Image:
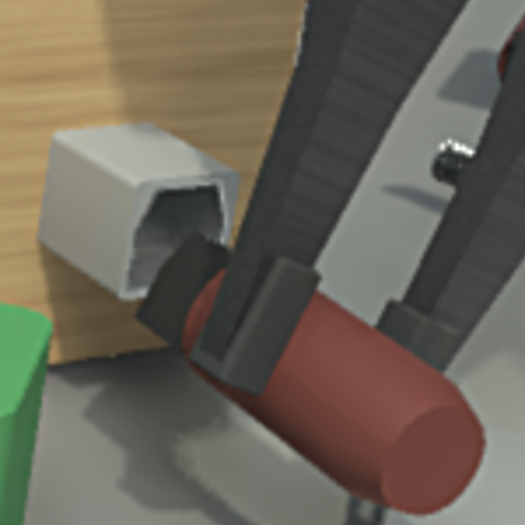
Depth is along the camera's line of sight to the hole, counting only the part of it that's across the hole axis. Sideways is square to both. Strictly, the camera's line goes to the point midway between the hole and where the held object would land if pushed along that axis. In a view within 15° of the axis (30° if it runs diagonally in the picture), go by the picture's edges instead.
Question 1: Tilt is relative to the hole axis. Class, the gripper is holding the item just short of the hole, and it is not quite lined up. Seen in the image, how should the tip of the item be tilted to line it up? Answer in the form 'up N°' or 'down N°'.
down 3°

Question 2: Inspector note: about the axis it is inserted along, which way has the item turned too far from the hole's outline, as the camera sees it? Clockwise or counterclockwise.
clockwise

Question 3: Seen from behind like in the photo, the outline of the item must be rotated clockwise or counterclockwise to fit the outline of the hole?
counterclockwise

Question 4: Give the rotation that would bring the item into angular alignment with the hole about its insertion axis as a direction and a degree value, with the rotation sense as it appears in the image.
anticlockwise 23 deg

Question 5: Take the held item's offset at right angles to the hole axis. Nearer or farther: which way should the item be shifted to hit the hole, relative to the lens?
Farther

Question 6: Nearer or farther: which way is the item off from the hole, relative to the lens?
Nearer

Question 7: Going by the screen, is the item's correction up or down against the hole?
The correction is up on the screen.

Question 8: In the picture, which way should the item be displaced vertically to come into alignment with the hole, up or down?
Up
